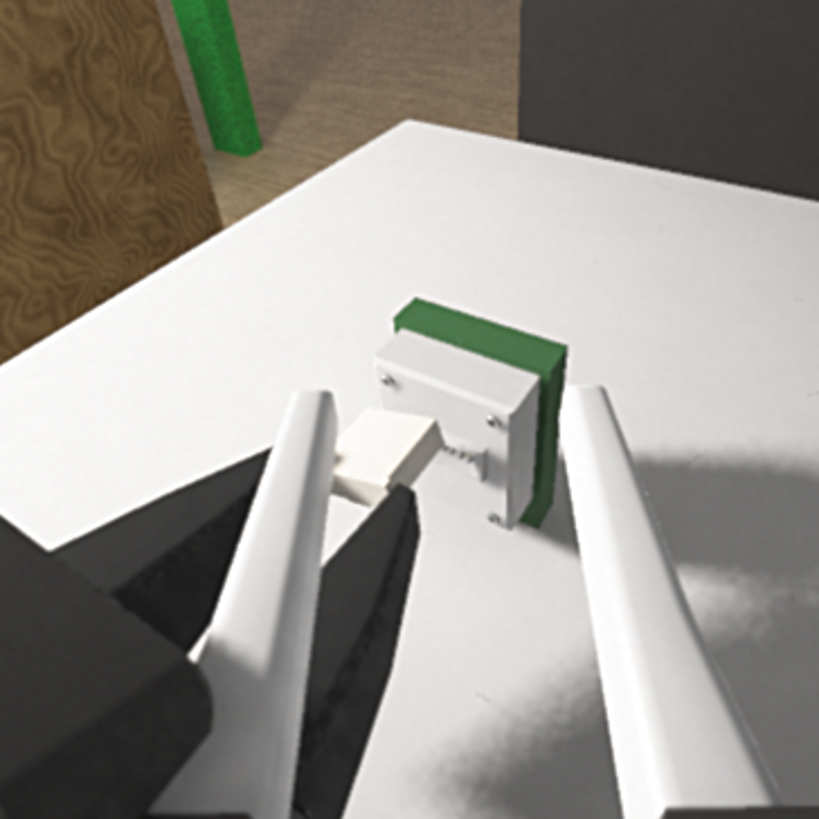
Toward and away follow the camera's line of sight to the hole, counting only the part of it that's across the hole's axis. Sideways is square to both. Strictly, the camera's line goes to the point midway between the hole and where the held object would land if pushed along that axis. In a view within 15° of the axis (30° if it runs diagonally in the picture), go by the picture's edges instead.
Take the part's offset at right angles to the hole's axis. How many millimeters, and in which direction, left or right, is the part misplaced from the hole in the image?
12 mm, left
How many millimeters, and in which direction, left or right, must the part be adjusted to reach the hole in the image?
12 mm, right
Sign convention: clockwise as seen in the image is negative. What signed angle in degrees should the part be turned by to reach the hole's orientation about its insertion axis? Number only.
-16
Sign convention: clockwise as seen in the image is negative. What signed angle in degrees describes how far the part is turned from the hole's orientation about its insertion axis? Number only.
16
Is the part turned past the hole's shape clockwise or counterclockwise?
counterclockwise
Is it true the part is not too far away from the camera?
Yes
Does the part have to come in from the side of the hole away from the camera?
No
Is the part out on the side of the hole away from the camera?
No
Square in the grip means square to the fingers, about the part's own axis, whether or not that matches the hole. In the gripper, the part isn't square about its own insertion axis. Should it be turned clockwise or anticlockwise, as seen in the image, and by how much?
clockwise, 16°
